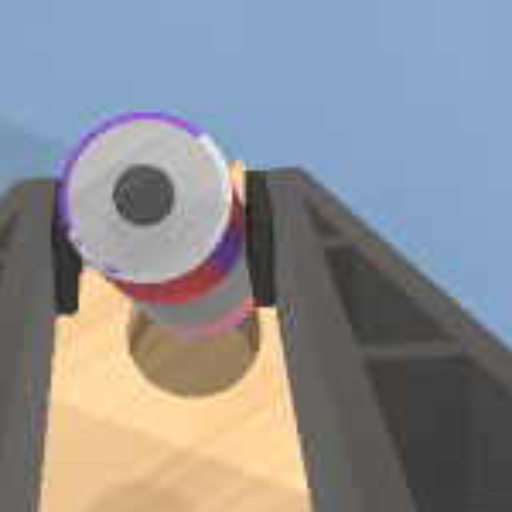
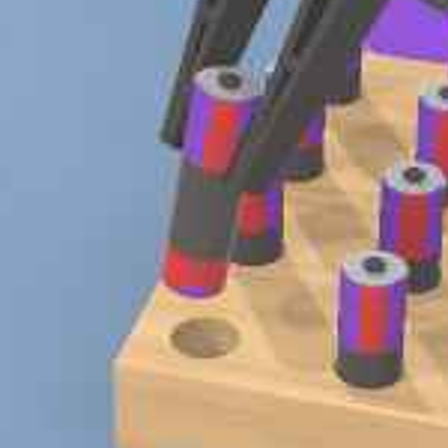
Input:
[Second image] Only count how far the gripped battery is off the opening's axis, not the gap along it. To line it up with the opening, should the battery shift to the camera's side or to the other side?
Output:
the other side
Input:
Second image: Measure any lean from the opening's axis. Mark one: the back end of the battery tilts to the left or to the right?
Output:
right
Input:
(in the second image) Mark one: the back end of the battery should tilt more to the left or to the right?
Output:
left
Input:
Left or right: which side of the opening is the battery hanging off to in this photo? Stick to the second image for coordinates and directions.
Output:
left
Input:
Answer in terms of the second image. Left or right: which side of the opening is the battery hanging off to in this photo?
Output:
left
